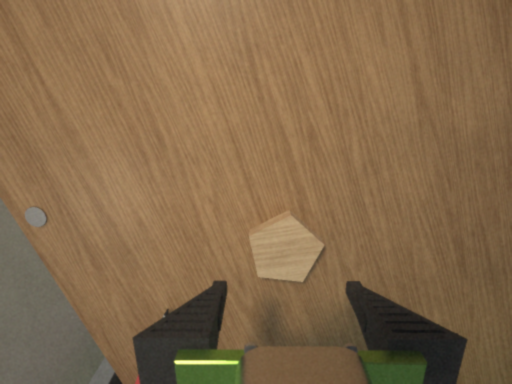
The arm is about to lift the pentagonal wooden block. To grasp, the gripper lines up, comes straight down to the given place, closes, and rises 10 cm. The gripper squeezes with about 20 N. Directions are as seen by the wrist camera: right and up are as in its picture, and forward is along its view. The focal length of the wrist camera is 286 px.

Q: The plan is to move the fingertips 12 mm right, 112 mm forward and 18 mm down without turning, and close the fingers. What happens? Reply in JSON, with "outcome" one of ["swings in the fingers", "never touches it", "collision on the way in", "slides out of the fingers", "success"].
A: {"outcome": "success"}

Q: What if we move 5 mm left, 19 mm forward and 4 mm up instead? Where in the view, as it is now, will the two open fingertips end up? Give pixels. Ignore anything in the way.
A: [222, 269] and [326, 269]

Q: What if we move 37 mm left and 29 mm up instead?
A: [157, 232] and [275, 232]
